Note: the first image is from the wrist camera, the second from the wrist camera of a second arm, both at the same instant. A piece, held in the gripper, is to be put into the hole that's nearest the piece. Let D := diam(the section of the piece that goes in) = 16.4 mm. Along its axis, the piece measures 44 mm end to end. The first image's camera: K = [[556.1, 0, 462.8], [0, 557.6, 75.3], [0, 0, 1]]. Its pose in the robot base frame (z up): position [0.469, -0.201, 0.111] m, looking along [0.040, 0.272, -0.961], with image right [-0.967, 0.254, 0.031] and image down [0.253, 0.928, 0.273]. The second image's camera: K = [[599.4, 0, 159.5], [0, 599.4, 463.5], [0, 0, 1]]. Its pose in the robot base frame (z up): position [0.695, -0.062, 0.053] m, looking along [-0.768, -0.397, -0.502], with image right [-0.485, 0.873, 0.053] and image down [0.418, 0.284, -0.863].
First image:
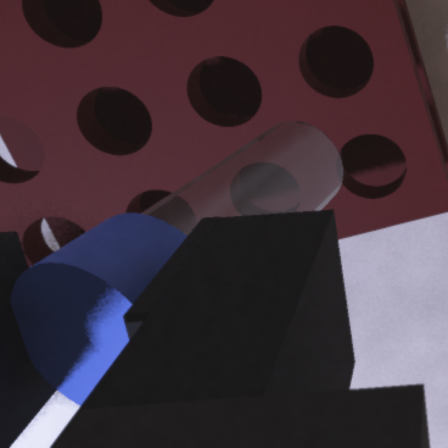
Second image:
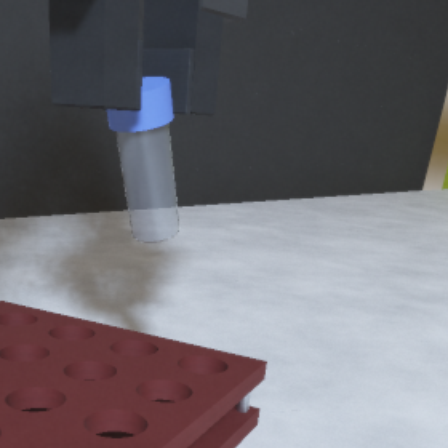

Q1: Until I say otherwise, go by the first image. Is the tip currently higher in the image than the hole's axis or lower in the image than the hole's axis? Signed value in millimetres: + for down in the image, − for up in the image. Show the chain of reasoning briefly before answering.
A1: Tip at (303, 161), hole at (336, 62)
Gap along the axis ≈ 42.4 mm
Pushed straight in, it lands at (344, 90)
Its miss has a component of 28.1 px down in the image
Scale that way ≈ 3.86 px/mm
Offset = 28.1 / 3.86 = 7.3 mm
Final answer: 7.3
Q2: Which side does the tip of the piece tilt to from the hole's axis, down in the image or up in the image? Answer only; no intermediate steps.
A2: up
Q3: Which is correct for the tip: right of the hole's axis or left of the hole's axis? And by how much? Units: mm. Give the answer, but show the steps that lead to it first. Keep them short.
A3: Tip at (303, 161), hole at (336, 62)
Gap along the axis ≈ 42.4 mm
Pushed straight in, it lands at (344, 90)
Its miss has a component of 6.7 px right
Scale that way ≈ 4.02 px/mm
Offset = 6.7 / 4.02 = 1.7 mm
Final answer: right, 1.7 mm
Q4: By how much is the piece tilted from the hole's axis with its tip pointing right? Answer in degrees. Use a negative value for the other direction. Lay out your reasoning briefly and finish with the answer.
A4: Tip at (303, 161)
30 mm back along its center line: (182, 262)
If it were straight, that would be at (245, 261)
The difference has a component of 67.6 px left
At about 7.92 px/mm, that's 67.6 / 7.92 = 8.5 mm
Its rear end leans asin(8.5 / 30) = 16° that way, so its tip points right
Final answer: 16
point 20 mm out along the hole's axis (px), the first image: (318, 86)
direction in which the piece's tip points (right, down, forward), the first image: [0.25, -0.29, 0.92]
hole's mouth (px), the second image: (134, 347)
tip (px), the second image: (156, 233)
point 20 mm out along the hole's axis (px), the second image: (135, 295)
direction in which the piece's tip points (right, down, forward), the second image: [0.13, 0.72, 0.68]
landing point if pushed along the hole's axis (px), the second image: (150, 352)
